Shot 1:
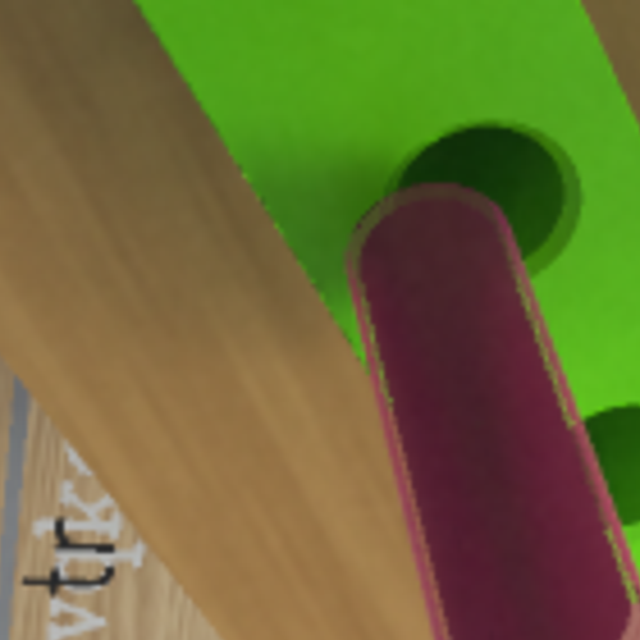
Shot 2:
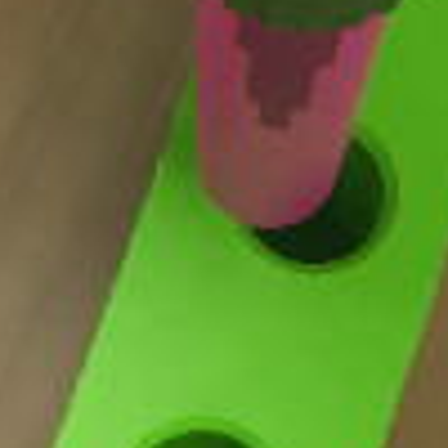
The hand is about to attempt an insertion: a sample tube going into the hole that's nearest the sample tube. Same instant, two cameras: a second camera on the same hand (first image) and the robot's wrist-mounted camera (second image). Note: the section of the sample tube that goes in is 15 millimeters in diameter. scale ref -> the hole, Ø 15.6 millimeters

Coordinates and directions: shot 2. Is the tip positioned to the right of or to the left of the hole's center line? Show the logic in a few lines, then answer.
Tip at (267, 160), hole at (313, 190)
Gap along the axis ≈ 3.4 mm
Pushed straight in, it lands at (266, 167)
Its miss has a component of 47.3 px to the left
Scale that way ≈ 9.33 px/mm
Offset = 47.3 / 9.33 = 5.1 mm
Answer: Left

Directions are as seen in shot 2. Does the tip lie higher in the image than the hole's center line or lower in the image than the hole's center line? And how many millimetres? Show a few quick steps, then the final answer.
Tip at (267, 160), hole at (313, 190)
Gap along the axis ≈ 3.4 mm
Pushed straight in, it lands at (266, 167)
Its miss has a component of 23.0 px toward the top of the picture
Scale that way ≈ 9.11 px/mm
Offset = 23.0 / 9.11 = 2.5 mm
Answer: 2.5 mm higher

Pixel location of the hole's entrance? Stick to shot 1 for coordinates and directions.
(481, 209)

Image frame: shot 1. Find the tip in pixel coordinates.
(428, 250)

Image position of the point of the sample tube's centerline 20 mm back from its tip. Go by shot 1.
(466, 378)

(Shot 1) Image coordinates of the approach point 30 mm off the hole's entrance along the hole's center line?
(550, 401)

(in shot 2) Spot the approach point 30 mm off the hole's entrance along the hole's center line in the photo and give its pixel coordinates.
(333, 119)

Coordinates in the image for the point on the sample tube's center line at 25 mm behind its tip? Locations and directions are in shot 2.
(277, 97)

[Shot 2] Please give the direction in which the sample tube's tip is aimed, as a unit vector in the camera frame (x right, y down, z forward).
[0.00, 0.24, 0.97]

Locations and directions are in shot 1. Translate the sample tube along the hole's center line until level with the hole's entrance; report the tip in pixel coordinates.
(422, 231)
